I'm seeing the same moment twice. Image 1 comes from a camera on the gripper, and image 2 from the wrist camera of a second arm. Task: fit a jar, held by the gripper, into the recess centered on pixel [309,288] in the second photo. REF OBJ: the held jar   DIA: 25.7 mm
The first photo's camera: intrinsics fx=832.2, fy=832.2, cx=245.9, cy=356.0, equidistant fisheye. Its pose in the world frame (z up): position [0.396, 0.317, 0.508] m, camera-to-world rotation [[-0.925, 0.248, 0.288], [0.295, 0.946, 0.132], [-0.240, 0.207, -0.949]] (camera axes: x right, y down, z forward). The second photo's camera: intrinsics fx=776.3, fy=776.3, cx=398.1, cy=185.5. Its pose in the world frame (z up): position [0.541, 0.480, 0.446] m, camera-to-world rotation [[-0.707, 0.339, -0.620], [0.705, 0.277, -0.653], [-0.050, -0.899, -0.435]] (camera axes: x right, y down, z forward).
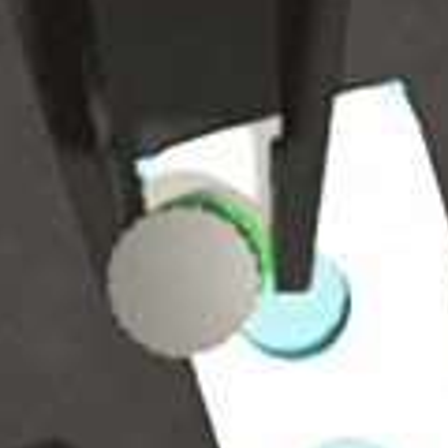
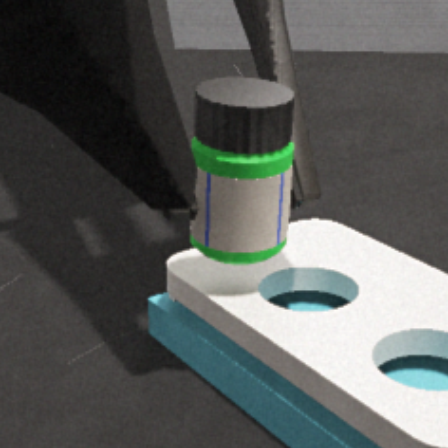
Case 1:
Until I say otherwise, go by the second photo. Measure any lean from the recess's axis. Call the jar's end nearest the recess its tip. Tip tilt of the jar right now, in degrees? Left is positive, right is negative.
+2°
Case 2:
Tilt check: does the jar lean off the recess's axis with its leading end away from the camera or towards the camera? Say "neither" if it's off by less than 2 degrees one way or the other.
Away
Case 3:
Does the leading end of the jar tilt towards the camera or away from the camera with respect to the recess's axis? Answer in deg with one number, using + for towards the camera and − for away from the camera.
-5
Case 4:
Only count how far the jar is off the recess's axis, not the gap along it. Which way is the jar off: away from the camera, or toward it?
away
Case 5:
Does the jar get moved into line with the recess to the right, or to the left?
right
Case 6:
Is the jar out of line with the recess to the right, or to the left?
left
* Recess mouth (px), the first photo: [291, 303]
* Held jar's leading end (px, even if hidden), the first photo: [214, 248]
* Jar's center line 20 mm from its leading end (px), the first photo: [201, 262]
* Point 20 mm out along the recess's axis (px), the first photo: [289, 313]
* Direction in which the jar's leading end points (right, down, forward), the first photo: [0.07, -0.25, 0.96]
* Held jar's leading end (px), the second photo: [239, 244]
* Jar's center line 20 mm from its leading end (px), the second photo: [241, 177]
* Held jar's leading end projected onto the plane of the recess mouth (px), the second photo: [238, 277]
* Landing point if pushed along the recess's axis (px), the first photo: [219, 246]
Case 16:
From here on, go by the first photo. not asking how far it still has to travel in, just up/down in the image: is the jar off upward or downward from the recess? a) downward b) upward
b
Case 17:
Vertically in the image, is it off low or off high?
High
